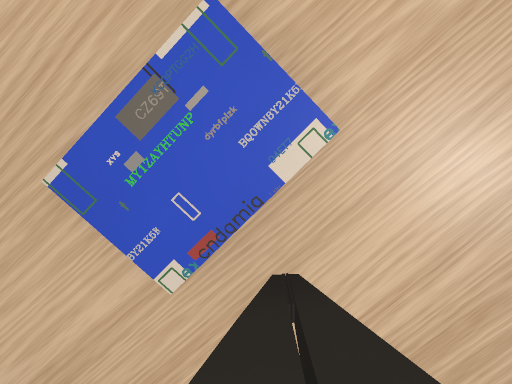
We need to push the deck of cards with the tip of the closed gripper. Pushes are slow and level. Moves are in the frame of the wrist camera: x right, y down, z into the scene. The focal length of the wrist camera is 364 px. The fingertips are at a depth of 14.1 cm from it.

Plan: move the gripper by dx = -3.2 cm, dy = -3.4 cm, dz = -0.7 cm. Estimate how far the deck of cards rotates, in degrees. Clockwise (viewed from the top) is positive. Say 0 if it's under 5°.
15
